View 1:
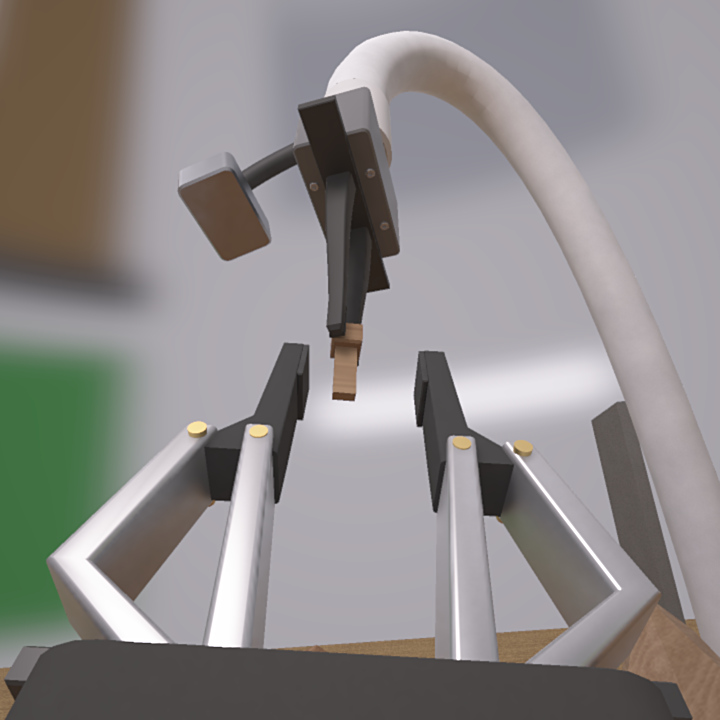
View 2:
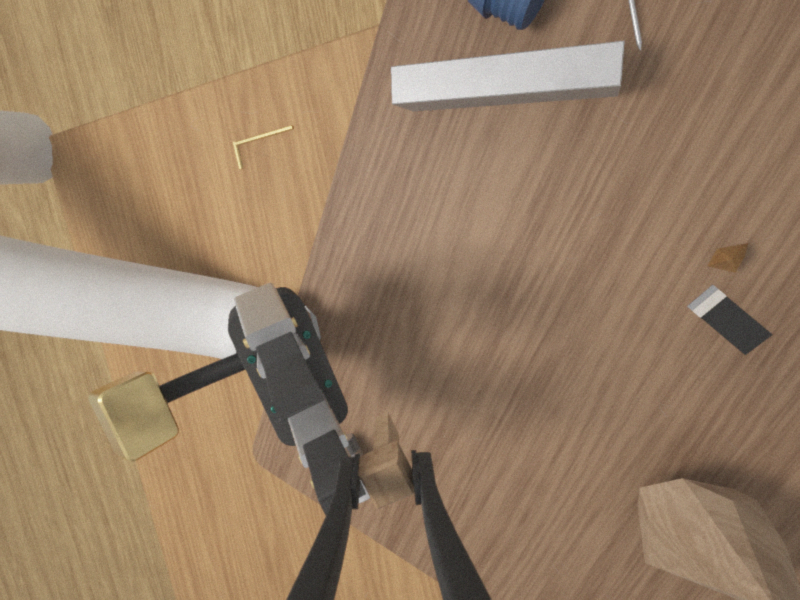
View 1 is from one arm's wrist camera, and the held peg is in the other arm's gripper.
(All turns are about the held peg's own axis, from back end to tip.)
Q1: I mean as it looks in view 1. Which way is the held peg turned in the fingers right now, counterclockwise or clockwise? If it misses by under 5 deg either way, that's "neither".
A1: Clockwise
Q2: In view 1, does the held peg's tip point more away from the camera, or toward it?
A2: Toward
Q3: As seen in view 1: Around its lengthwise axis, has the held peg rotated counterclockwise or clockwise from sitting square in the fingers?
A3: Clockwise
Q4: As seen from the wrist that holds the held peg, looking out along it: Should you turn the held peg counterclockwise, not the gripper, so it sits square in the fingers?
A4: No
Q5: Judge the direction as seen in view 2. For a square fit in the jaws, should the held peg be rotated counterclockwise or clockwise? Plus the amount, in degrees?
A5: 22 deg clockwise
